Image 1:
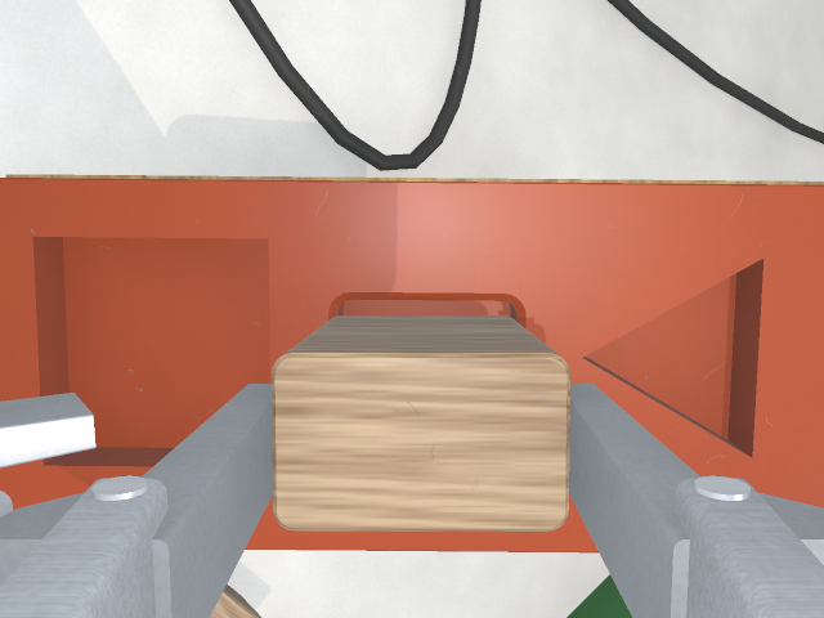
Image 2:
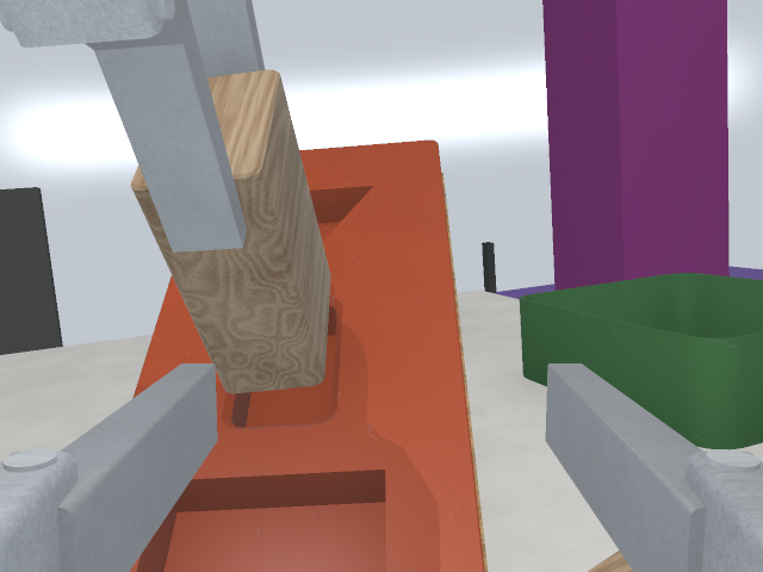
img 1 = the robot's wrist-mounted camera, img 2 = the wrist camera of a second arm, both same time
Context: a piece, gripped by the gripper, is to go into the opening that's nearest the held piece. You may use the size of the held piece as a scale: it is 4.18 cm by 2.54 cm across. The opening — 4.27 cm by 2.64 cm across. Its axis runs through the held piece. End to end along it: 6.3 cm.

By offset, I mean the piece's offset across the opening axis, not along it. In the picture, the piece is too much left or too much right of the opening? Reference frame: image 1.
Too much left

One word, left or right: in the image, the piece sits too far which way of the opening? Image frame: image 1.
left

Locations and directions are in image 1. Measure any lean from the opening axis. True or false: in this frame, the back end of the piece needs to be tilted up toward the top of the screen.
False

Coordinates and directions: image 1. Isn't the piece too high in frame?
No

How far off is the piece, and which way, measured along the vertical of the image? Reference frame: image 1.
1.2 mm toward the bottom
